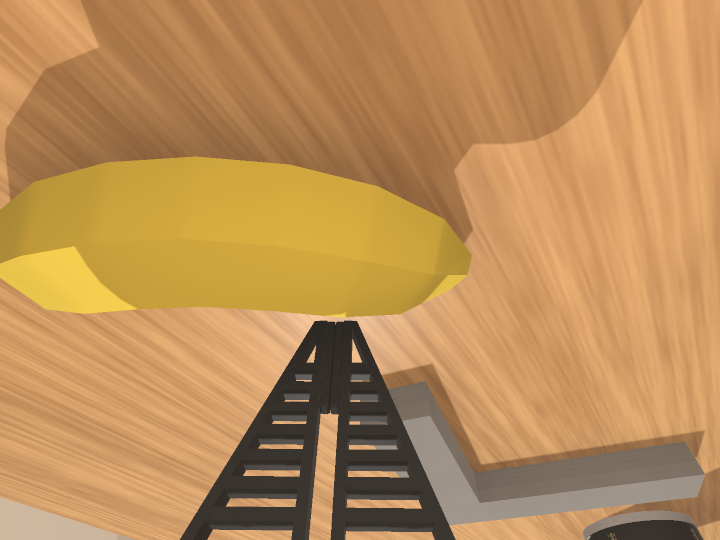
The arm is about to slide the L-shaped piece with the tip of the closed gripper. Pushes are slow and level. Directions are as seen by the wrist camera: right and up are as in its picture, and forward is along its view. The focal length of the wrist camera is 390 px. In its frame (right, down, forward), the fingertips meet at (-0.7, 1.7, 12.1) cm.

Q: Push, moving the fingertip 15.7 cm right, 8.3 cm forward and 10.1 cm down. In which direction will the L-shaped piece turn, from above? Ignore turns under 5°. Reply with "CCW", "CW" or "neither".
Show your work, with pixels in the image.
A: The push goes from (336, 325) to (646, 495).
In the image, it goes mostly right.
The center of mass is at (502, 474).
The push's line passes above the center of mass.
Pushing right, above the center of mass, turns it clockwise.
Answer: CW
